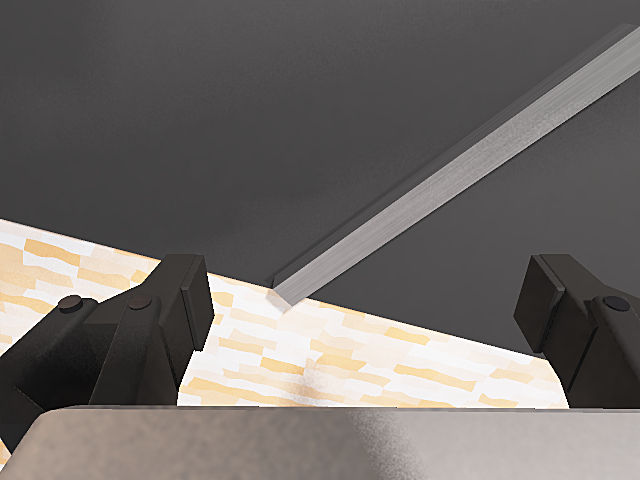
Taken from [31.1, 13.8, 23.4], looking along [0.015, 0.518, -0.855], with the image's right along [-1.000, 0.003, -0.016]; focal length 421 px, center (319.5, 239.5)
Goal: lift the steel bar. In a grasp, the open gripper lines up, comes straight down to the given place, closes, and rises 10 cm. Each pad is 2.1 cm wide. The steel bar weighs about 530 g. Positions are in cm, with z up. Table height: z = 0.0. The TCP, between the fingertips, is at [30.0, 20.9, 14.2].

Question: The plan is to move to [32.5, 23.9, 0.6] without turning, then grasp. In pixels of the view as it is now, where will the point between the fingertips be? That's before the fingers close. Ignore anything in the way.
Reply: [302, 185]

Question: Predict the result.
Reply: A finger hits the steel bar on the way in.

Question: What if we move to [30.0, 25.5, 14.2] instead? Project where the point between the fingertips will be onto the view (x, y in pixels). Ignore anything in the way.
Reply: [357, 397]

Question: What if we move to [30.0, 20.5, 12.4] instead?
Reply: [360, 240]

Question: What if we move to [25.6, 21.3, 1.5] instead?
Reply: [429, 146]
